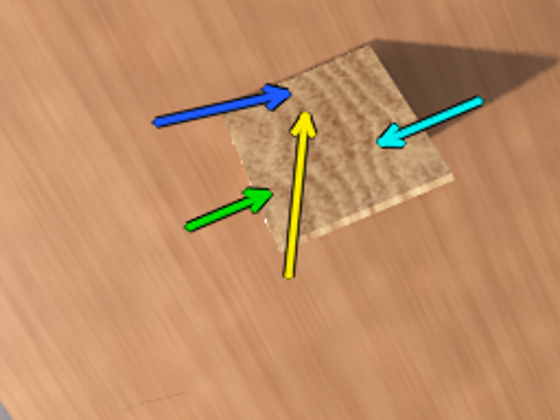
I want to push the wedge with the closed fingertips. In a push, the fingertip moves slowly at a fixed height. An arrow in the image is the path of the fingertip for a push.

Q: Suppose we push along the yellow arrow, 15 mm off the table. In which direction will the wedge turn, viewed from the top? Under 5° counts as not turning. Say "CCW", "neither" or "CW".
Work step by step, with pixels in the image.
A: The push goes from [288, 275] to [305, 115].
In the image, it goes mostly up.
The center of mass is at [328, 154].
The push's line passes left of the center of mass.
Pushing up, left of the center of mass, turns it clockwise.
Answer: CW
